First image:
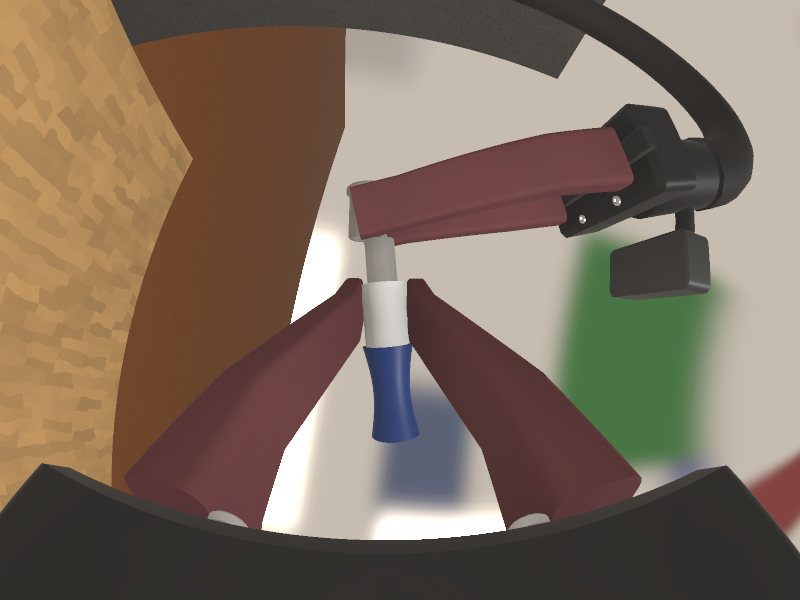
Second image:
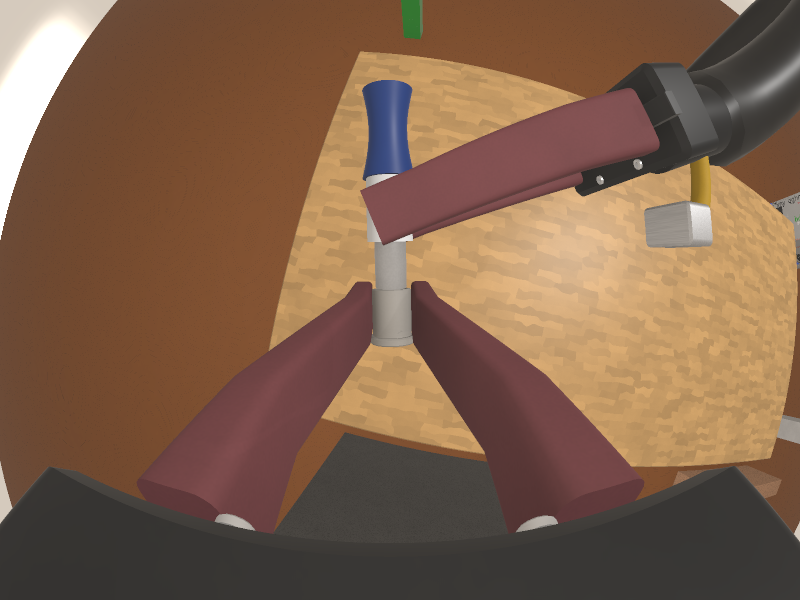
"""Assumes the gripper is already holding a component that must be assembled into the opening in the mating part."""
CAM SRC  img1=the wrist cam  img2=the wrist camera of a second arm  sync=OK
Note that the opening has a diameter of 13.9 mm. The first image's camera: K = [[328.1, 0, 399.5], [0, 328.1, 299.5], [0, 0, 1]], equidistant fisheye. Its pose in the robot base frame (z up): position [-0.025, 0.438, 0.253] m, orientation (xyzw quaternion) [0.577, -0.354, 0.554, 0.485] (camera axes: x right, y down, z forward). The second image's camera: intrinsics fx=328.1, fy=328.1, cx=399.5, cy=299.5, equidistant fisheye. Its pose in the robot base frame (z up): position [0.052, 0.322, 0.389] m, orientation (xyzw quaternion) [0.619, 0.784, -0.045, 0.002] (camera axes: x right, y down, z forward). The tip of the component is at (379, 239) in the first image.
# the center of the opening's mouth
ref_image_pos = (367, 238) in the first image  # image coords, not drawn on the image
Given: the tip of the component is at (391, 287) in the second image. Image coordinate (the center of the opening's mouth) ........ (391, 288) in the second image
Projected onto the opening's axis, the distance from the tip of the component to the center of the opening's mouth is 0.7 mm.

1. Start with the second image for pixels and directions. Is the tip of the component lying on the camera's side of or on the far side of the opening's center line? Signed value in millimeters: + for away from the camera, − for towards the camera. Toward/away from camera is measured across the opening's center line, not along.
-5.1

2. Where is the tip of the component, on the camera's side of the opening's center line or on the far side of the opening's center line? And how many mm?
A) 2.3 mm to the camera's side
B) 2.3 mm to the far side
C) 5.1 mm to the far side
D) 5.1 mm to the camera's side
D

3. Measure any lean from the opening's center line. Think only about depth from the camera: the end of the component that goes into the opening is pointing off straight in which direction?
Away from the camera

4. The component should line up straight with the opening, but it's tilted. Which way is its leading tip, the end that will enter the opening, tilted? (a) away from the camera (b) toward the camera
a

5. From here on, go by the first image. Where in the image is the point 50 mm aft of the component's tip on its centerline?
(388, 353)

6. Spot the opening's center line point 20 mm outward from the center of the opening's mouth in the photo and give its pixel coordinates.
(367, 283)

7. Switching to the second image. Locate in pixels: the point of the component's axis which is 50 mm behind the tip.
(388, 169)

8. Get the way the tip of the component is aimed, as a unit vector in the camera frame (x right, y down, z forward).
[0.02, 0.98, 0.18]

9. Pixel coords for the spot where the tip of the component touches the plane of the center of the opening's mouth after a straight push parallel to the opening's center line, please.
(391, 289)

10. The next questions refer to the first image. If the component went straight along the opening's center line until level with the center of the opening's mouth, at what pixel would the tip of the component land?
(379, 238)

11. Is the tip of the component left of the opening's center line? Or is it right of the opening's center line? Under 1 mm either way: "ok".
right

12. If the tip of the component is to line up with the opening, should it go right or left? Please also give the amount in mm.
left, 5.1 mm
